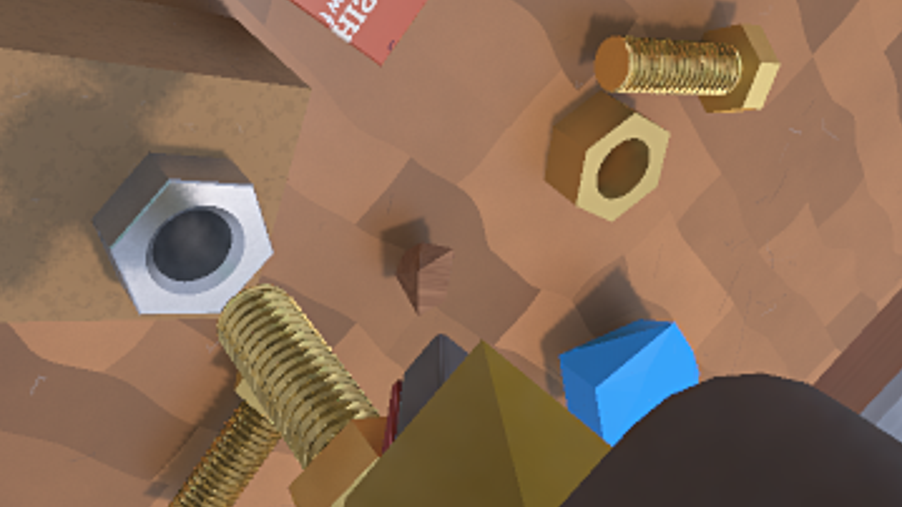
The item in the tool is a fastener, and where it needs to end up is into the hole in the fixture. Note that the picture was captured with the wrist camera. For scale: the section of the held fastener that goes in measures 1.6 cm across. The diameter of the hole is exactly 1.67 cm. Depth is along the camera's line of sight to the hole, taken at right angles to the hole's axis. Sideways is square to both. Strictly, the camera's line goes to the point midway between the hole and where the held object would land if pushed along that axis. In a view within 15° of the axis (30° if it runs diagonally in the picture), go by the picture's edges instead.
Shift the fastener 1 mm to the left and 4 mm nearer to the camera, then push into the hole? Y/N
Yes. It's already straight, so go ahead.
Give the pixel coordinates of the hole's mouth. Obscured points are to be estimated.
(196, 251)
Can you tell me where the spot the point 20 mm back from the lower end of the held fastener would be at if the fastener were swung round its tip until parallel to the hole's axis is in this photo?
(299, 378)
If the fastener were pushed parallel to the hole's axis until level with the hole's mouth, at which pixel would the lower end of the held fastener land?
(210, 258)
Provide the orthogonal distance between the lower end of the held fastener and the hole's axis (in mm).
4
